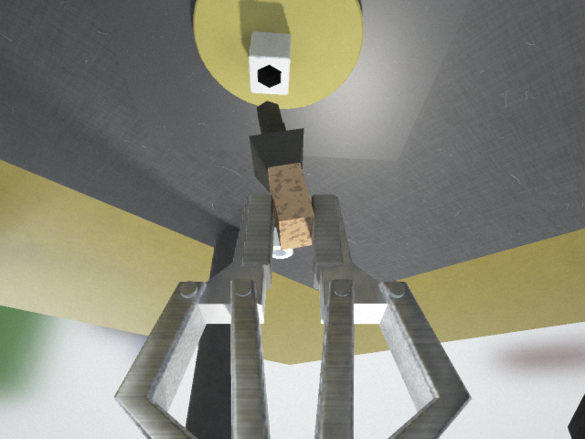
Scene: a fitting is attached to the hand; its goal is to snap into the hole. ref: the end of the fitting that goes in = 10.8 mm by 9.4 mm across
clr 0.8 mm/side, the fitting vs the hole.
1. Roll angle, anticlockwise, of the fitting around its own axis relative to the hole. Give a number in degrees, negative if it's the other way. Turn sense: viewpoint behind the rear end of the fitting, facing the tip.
3
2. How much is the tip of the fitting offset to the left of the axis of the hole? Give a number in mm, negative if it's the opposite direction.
-0.7
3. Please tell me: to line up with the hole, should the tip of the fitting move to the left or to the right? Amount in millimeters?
Left, 0.7 mm
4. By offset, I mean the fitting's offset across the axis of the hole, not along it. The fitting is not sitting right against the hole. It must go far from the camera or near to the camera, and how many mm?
Near to the camera, by 1.6 mm.
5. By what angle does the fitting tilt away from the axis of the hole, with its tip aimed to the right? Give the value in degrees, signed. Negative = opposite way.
-13
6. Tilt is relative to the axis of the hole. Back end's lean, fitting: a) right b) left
a
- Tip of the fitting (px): x=267, y=110
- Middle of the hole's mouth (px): x=269, y=76
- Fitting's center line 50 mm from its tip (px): x=289, y=204
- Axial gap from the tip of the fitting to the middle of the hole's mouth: 20.4 mm
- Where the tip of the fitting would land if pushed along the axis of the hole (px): x=270, y=79
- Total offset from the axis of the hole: 1.8 mm
